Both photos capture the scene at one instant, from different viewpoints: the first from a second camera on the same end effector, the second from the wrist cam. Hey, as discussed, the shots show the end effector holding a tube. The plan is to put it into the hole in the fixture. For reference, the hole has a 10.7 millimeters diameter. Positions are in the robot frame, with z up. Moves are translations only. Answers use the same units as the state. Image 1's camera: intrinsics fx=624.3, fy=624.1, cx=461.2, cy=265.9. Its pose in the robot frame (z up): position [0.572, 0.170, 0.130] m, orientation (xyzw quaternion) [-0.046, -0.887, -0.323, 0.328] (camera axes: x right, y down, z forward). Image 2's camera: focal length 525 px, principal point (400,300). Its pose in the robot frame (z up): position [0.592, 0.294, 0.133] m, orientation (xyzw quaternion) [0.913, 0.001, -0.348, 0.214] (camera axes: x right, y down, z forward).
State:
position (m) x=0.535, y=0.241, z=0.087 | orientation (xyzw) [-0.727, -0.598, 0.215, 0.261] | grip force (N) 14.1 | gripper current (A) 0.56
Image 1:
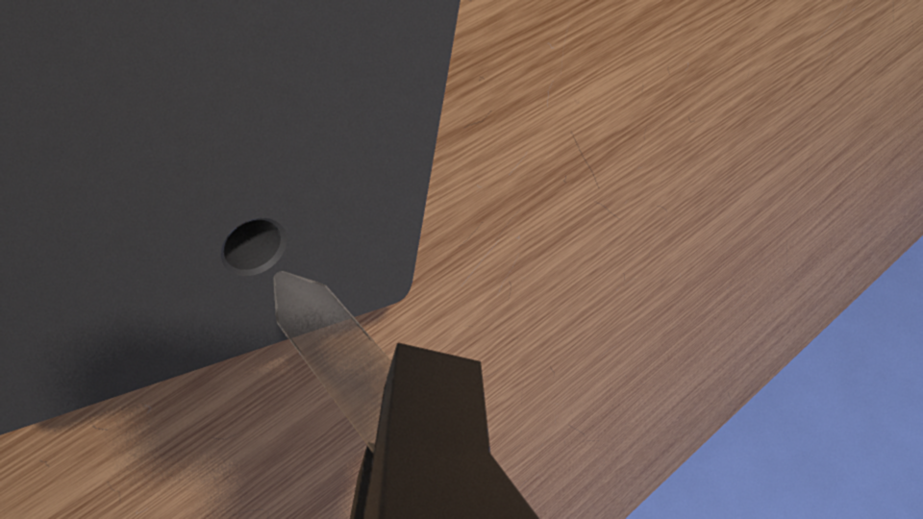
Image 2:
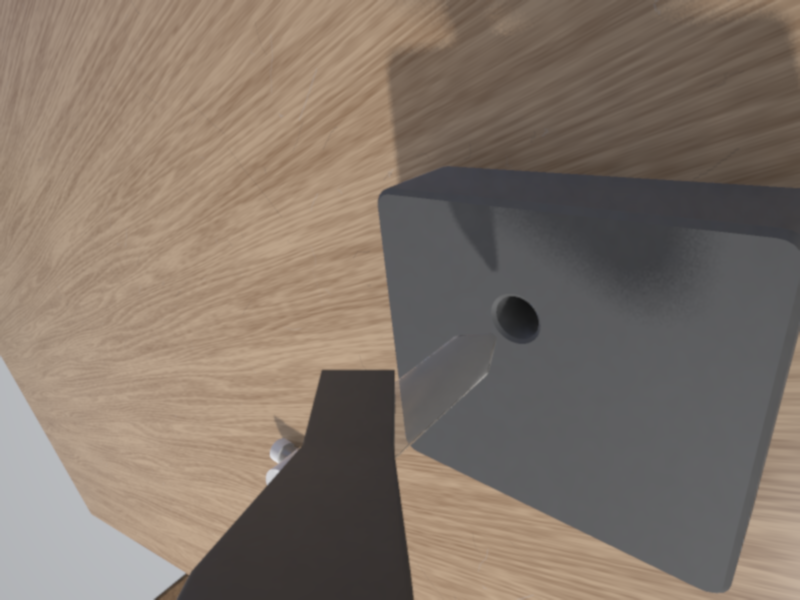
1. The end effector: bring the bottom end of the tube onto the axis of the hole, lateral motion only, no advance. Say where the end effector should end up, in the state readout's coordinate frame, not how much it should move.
x=0.535, y=0.241, z=0.087
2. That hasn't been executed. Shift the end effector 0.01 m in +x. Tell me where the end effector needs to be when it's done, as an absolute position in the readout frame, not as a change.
x=0.545, y=0.241, z=0.087
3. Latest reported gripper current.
0.56 A
